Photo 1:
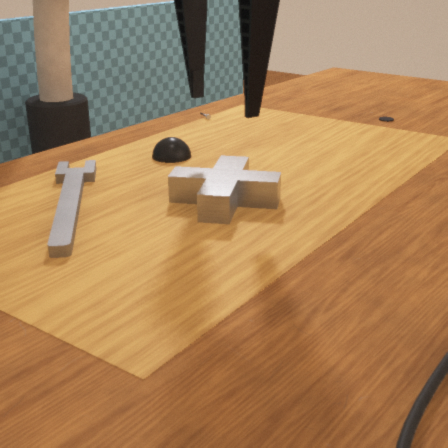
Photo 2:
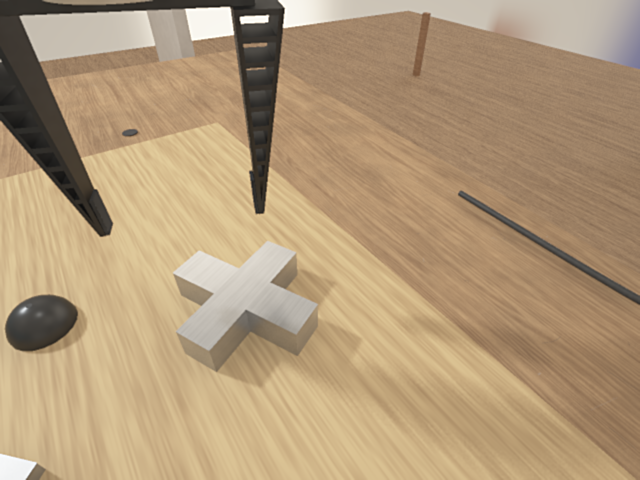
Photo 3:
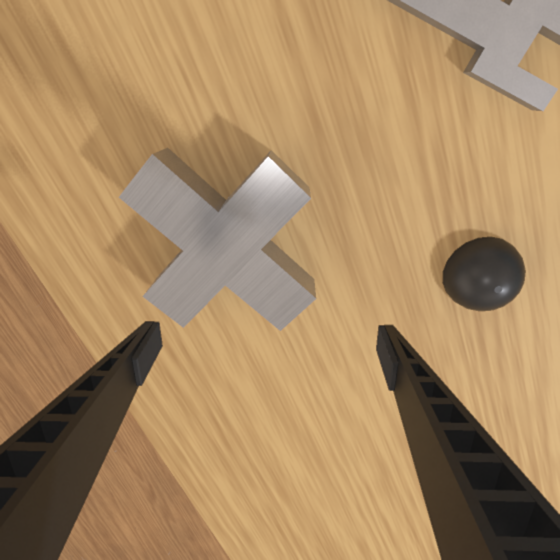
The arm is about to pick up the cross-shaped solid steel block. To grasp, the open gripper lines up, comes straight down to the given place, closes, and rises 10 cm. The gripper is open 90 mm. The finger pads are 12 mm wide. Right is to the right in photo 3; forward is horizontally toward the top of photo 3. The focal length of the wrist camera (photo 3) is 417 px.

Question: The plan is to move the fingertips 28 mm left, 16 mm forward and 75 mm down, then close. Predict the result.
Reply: It's held firmly, and lifts cleanly.

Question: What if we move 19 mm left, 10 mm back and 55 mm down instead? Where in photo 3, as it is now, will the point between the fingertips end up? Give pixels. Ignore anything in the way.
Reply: [239, 297]

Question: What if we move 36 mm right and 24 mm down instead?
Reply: [349, 309]
